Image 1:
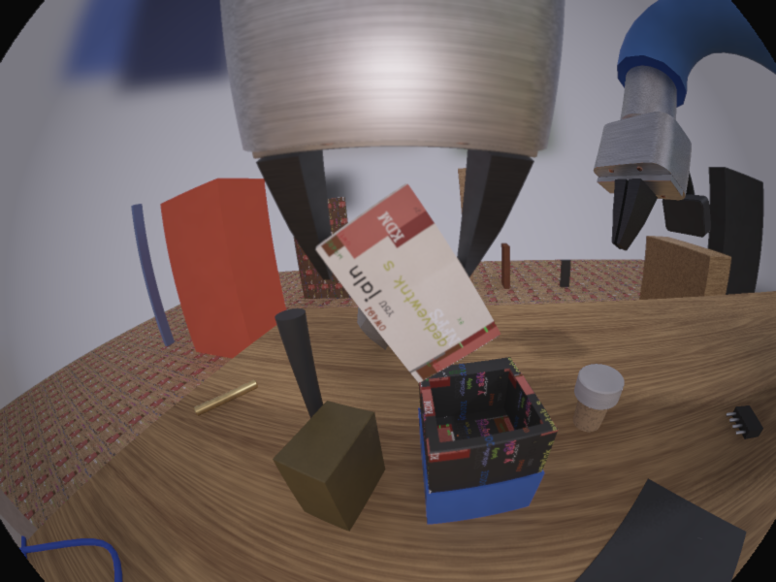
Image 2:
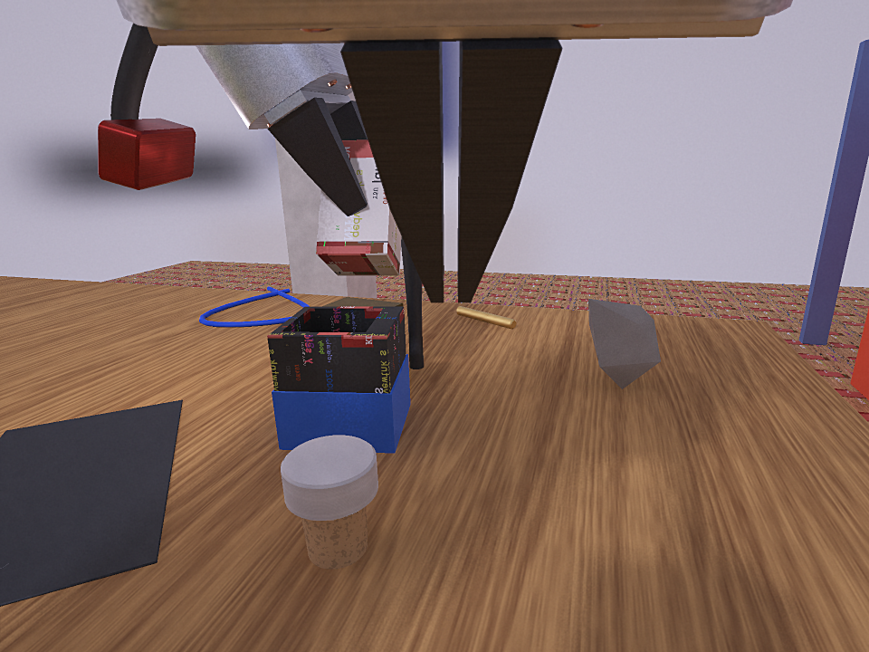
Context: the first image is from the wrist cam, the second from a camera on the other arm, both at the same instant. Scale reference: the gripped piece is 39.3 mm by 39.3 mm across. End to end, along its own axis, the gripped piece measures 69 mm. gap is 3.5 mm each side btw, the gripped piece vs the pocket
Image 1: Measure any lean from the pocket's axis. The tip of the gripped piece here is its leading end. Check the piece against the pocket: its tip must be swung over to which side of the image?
Left
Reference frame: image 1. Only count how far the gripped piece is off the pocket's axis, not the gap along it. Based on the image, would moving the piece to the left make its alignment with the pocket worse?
Yes
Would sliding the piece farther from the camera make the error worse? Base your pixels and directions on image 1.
Yes
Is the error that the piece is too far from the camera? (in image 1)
Yes
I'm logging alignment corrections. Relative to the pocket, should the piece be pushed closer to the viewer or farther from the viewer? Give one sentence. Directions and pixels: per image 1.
It should be pushed closer to the viewer.
